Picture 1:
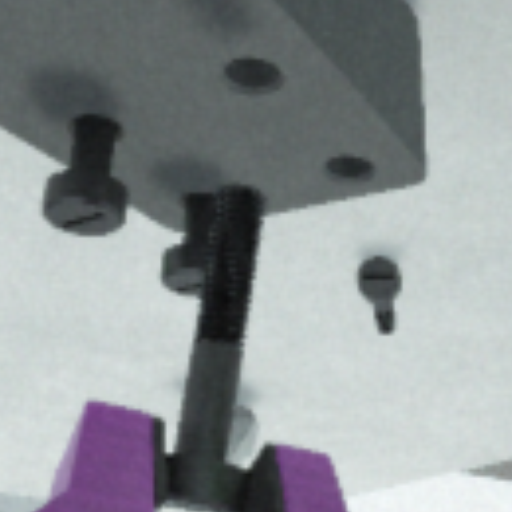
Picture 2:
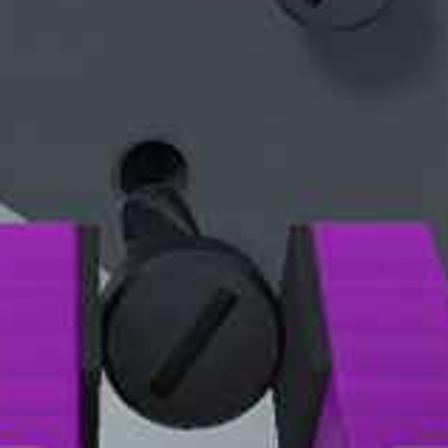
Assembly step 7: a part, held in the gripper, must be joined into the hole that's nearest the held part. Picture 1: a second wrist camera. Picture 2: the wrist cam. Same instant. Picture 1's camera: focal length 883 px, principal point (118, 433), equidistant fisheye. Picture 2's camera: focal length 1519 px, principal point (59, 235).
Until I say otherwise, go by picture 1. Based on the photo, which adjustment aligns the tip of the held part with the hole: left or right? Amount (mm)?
0.3 mm right
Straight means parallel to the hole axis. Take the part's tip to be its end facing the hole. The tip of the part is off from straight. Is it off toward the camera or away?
toward
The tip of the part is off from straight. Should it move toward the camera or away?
away
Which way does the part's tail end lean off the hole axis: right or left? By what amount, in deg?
4.2 deg left
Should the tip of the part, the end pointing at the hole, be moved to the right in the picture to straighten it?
No
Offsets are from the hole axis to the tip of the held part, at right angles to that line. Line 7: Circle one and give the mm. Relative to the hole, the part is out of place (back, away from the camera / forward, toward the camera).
Back, away from the camera, 0.8 mm
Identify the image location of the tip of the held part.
(242, 194)
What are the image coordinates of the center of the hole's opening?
(251, 77)
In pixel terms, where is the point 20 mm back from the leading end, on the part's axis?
(223, 316)
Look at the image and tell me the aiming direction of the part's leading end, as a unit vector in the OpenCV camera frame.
[0.18, -0.97, 0.15]
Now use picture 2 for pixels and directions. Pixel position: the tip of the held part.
(155, 217)
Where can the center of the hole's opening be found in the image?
(153, 177)
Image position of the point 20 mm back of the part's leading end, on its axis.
(168, 260)
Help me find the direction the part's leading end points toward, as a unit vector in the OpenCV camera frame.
[0.00, -0.22, 0.98]
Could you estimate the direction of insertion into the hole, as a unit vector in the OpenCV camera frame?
[0.05, -0.28, 0.96]
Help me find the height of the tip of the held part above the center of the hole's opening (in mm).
21.7
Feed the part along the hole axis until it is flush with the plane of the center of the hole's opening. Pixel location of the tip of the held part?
(154, 170)
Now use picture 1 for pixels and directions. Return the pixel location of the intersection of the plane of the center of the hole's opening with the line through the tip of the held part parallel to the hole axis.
(249, 79)
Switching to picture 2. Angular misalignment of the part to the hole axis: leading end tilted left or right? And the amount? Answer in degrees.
3.1 deg left
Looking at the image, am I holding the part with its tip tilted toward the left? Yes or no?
Yes
